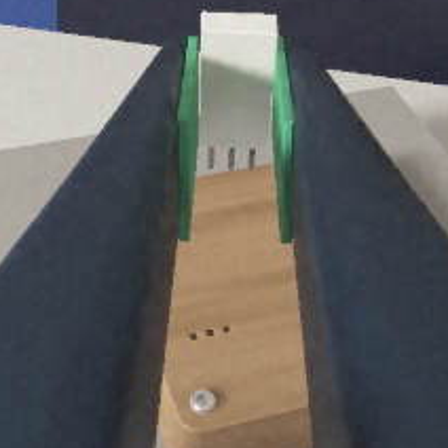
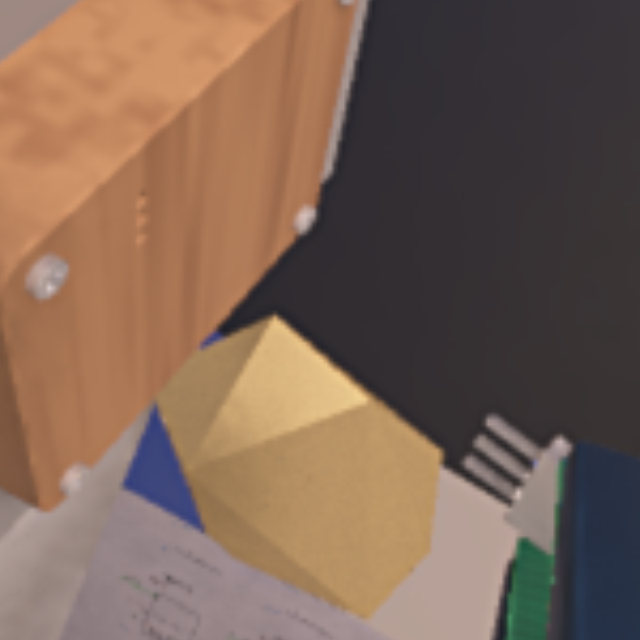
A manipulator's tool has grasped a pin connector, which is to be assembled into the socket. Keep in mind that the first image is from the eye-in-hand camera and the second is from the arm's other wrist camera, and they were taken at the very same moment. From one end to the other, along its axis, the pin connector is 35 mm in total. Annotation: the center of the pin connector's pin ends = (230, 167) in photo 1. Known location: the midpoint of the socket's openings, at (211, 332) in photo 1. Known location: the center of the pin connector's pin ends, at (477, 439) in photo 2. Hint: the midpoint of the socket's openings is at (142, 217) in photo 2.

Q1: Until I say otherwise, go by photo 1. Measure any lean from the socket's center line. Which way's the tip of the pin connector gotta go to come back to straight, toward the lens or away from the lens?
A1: Toward

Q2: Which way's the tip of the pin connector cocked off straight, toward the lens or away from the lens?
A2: Away

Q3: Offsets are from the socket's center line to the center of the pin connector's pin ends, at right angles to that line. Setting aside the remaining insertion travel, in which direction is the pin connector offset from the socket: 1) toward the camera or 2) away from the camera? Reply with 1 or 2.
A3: 1

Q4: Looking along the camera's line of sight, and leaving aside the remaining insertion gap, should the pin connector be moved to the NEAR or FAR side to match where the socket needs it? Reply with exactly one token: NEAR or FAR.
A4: FAR

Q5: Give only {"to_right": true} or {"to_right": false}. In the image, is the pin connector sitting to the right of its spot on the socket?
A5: {"to_right": true}

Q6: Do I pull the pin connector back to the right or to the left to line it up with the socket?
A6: left

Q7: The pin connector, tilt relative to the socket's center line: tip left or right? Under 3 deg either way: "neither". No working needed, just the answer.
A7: neither

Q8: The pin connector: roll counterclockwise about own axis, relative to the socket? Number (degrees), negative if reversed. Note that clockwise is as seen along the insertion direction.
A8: -21

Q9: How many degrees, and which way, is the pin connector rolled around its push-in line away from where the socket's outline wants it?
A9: 21° clockwise.

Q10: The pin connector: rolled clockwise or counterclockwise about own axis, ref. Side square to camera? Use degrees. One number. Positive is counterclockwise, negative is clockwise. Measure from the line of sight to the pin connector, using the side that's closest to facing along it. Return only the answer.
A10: 2
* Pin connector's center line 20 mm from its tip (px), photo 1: (235, 88)
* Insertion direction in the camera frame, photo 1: [-0.04, 0.83, 0.55]
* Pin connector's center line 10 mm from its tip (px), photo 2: (546, 490)
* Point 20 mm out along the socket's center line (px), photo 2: (300, 313)
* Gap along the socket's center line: 45 mm
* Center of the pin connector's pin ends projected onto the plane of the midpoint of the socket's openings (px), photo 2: (129, 229)
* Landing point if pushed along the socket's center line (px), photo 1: (214, 340)

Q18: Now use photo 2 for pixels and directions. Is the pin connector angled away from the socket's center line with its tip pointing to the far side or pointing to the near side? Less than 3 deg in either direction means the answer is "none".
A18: Far side

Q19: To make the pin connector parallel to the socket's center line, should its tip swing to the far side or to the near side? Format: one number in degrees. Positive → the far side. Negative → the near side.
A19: -9
